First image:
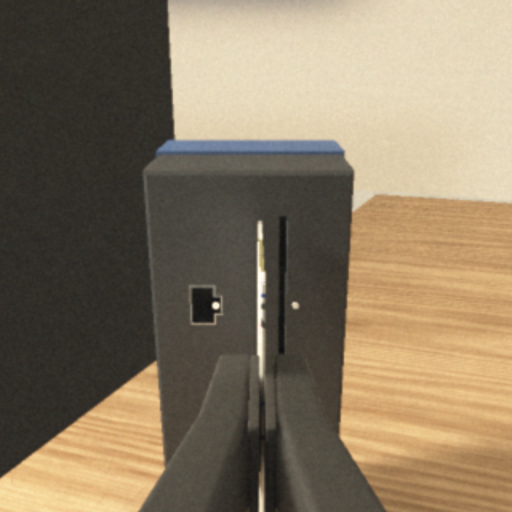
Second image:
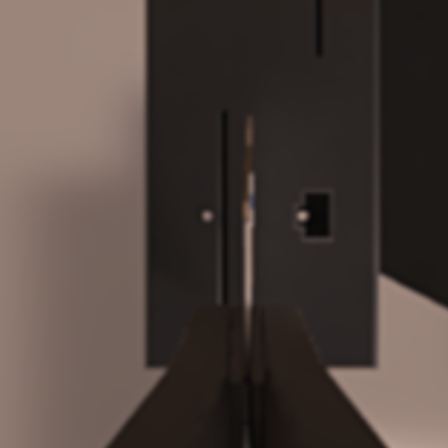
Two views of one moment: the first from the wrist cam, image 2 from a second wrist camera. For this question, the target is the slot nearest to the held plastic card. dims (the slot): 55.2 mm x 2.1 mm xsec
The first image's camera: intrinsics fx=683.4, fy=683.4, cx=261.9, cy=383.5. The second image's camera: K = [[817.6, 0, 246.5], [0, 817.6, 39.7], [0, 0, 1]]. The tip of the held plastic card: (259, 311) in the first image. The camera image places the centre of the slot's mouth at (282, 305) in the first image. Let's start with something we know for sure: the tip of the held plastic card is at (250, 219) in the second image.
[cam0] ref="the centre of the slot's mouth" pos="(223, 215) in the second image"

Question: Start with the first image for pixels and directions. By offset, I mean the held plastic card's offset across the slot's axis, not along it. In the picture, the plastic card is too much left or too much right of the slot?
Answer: Too much left

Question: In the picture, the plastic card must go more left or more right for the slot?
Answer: More right

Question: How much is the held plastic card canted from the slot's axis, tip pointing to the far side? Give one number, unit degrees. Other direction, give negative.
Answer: 5

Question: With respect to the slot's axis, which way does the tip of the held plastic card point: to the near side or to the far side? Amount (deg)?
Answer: Far side, 5°
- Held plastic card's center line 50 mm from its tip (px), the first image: (261, 363)
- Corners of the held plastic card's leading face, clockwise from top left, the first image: (258, 226), (261, 226), (261, 389), (258, 389)
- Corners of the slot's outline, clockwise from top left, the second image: (219, 111), (227, 111), (227, 319), (219, 319)
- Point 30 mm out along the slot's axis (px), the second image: (219, 244)
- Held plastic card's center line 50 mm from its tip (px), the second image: (248, 299)
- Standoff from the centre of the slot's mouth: 5.3 mm
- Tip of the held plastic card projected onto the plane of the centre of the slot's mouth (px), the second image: (249, 215)
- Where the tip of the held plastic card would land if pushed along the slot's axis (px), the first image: (259, 305)

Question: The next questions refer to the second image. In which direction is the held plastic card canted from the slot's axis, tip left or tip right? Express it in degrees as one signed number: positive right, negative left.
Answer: 1
